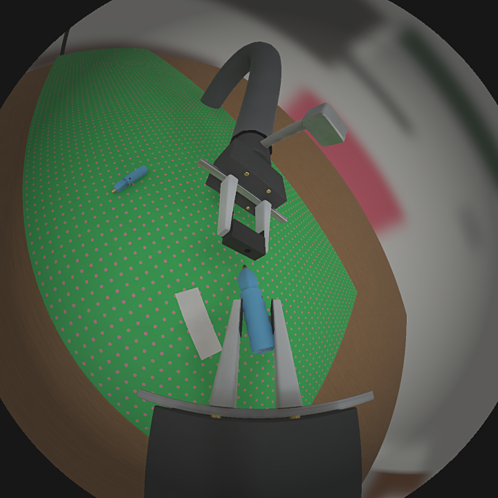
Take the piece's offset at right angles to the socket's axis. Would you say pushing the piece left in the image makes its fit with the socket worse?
Yes
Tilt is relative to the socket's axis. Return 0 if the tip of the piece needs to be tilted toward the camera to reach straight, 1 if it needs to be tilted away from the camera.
0
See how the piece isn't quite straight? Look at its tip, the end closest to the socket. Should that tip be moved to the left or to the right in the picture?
Right
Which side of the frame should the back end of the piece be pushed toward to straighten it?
Left
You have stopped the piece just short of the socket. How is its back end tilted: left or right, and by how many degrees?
Right, 13°
